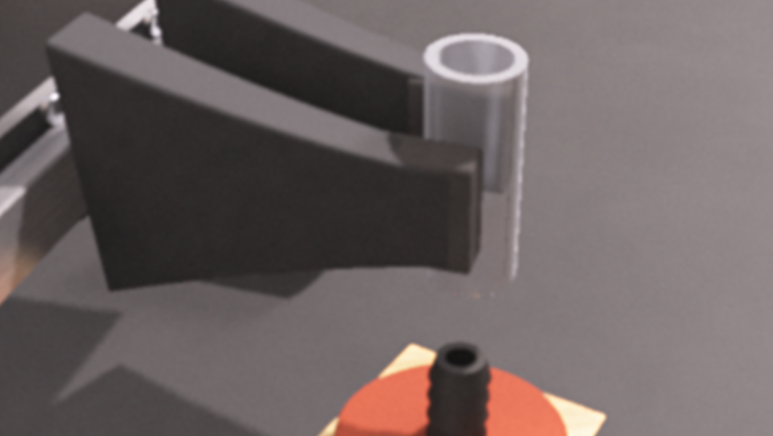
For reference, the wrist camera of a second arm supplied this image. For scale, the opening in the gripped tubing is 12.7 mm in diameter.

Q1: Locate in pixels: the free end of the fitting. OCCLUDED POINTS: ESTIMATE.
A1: [460, 357]
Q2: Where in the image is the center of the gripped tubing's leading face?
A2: [471, 269]
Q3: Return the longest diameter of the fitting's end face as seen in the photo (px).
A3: 51 px
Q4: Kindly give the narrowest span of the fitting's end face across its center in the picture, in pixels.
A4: 31 px
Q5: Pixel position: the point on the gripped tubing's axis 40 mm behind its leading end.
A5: [476, 76]
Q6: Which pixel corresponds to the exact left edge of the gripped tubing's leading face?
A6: [427, 268]
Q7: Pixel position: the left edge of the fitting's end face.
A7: [435, 356]
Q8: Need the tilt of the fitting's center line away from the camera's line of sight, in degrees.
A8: 53°
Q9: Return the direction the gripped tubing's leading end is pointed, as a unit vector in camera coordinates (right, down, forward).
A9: [-0.07, 0.77, 0.63]
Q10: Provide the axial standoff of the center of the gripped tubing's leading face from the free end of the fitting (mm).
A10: 13.3 mm
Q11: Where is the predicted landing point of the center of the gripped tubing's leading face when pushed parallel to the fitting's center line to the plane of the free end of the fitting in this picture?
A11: [467, 327]
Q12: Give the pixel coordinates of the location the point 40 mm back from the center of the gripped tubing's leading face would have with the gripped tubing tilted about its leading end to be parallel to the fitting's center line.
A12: [484, 66]
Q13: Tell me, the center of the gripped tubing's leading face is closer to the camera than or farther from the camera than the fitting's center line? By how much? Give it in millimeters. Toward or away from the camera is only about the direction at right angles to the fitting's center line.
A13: farther, 9.7 mm
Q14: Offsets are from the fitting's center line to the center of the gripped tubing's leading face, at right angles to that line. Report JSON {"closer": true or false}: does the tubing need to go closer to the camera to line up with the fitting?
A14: {"closer": true}
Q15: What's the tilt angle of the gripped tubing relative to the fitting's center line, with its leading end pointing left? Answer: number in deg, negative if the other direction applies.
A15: -2
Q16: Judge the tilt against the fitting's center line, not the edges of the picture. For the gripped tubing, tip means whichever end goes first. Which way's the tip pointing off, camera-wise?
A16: Away from the camera.
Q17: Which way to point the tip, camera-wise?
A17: Toward the camera.
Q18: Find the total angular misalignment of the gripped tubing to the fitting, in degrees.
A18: 6°
